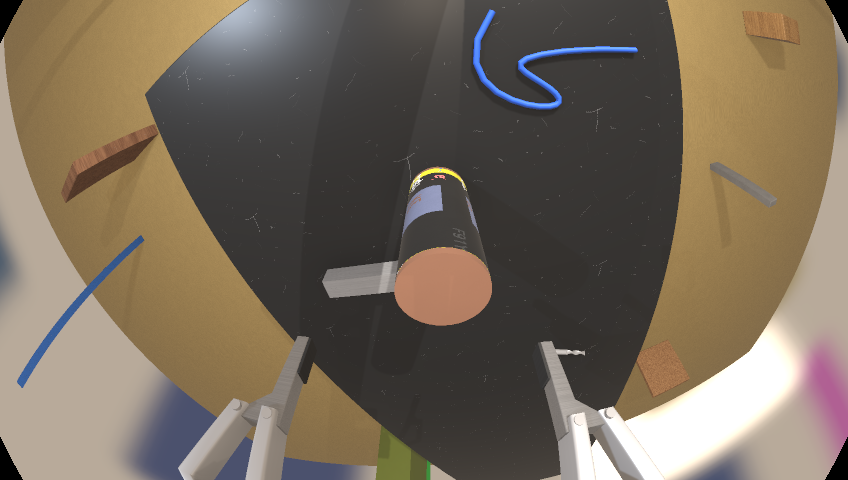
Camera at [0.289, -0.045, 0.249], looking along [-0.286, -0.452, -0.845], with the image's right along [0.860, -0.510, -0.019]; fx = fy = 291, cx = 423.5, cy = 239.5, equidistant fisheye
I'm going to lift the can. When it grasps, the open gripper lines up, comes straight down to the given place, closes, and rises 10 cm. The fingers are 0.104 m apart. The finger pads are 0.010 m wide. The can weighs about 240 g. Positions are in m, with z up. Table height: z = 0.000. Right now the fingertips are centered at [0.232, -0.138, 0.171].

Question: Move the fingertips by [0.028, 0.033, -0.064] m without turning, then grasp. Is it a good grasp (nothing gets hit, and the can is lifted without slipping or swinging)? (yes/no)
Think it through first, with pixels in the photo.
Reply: Open fingertips: [346, 202] and [532, 207]
Their height above the table: 0.107 m
Way in: clear.
Between the pads: nothing. They close 0.008 m to the side of it.
Answer: no
